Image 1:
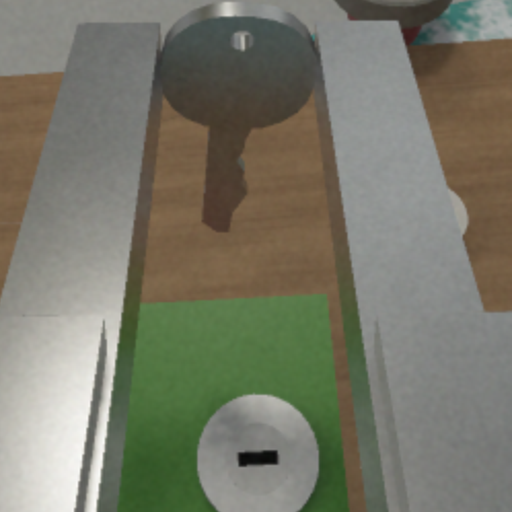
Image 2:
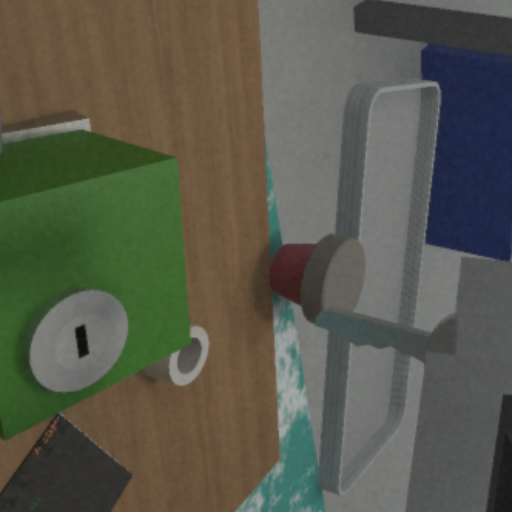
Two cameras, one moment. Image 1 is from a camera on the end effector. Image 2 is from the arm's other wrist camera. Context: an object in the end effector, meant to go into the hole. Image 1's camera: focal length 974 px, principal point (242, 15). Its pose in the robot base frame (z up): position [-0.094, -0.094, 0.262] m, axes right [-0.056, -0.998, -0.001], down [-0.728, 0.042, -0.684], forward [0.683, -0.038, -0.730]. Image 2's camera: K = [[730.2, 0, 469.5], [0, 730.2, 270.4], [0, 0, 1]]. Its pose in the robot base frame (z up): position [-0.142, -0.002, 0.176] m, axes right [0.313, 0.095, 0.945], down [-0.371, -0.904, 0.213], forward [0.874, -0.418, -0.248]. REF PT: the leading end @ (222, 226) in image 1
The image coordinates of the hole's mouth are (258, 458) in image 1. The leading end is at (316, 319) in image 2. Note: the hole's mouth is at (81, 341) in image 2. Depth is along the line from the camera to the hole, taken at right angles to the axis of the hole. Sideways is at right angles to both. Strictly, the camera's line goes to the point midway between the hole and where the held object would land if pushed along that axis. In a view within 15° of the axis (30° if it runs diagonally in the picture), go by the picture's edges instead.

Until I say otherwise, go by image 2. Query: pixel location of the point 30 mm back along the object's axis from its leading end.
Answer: (427, 348)
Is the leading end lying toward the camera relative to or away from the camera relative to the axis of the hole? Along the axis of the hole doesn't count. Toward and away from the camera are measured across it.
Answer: away
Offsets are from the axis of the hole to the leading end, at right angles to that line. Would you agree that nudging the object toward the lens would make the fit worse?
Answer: No
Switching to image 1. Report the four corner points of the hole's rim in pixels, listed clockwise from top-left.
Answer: (237, 452), (277, 449), (278, 464), (238, 466)
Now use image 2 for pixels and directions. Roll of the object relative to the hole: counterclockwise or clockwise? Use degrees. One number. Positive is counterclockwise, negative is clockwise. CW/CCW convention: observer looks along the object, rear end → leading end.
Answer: -3
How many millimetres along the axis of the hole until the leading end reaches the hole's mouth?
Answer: 44.0 mm
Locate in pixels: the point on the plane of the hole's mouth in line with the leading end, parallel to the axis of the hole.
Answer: (193, 272)
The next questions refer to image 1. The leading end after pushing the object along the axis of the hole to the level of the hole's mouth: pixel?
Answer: (223, 295)
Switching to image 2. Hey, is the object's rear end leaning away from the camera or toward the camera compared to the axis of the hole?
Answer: away
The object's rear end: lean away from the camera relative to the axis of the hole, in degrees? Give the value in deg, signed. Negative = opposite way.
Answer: 16
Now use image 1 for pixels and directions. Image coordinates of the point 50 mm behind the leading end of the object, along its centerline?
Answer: (241, 36)
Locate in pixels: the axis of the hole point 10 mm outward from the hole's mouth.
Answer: (259, 450)
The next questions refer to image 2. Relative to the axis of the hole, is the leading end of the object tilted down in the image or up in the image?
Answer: down
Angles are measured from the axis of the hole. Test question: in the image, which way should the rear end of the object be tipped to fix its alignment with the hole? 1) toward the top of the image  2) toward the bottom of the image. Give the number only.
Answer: 2
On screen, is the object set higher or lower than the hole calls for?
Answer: higher
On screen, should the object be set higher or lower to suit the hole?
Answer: lower
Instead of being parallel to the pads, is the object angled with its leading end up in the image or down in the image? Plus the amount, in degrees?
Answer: up, 5°
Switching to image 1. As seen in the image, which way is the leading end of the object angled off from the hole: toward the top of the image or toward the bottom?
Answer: bottom
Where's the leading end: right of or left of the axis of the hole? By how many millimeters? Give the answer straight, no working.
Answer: left, 7.7 mm
